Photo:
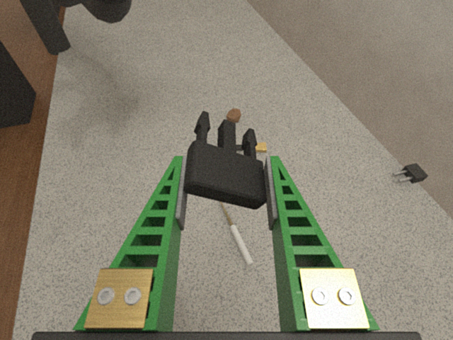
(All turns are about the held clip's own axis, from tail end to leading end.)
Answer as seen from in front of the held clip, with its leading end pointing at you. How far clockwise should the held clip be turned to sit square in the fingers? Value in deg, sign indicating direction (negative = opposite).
+27
